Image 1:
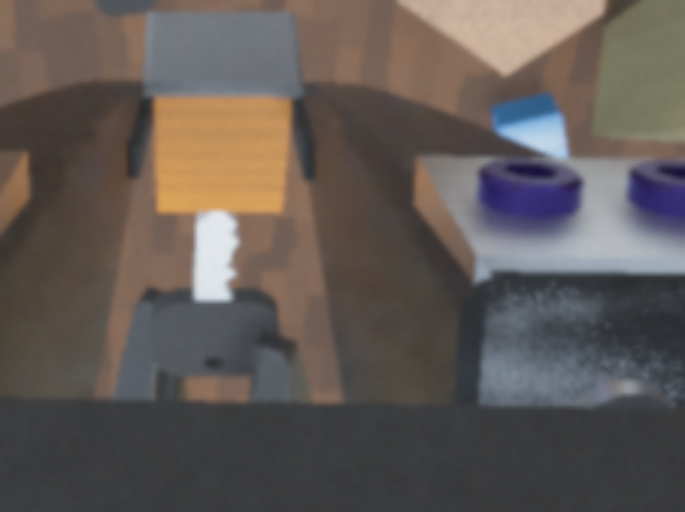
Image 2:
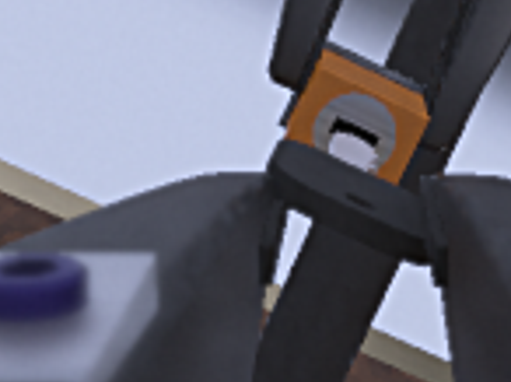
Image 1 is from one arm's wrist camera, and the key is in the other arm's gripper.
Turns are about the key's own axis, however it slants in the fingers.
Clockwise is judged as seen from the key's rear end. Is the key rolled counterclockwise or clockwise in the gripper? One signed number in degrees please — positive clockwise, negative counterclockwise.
25
